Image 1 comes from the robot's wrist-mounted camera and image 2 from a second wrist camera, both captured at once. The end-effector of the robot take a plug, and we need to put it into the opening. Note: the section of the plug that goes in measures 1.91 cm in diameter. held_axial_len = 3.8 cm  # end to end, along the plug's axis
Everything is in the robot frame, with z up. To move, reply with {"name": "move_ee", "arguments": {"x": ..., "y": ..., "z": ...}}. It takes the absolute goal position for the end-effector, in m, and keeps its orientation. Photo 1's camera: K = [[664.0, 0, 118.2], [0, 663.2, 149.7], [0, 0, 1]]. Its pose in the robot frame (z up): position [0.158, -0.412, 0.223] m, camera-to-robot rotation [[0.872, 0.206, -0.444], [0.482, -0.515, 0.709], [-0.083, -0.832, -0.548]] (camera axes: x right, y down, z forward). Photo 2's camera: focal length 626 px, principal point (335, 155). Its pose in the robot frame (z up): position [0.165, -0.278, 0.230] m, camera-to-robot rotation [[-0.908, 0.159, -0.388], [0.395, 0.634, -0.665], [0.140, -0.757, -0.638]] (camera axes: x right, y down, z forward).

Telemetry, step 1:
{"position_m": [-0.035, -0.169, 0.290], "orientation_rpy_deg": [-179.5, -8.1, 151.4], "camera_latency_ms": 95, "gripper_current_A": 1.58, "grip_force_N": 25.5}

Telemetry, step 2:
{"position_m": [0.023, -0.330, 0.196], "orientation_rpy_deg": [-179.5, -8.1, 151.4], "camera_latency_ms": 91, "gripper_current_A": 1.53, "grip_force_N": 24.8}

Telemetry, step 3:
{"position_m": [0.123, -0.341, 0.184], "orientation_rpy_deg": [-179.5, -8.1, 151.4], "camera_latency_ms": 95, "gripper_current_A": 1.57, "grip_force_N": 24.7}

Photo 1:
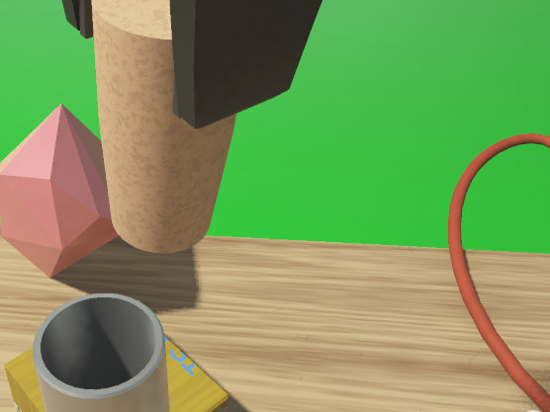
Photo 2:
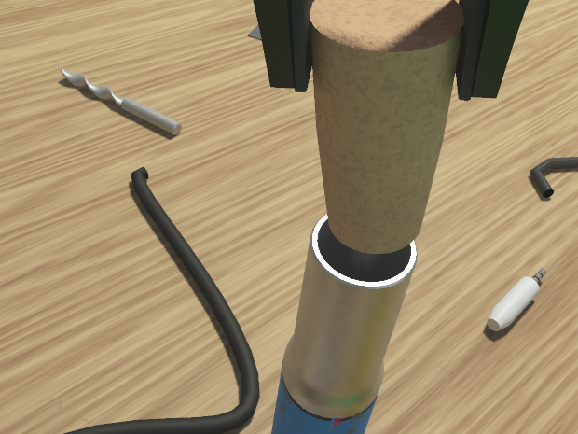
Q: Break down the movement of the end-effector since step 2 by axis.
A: [0.100, -0.011, -0.012]

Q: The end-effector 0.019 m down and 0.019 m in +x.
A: {"name": "move_ee", "arguments": {"x": 0.142, "y": -0.341, "z": 0.165}}
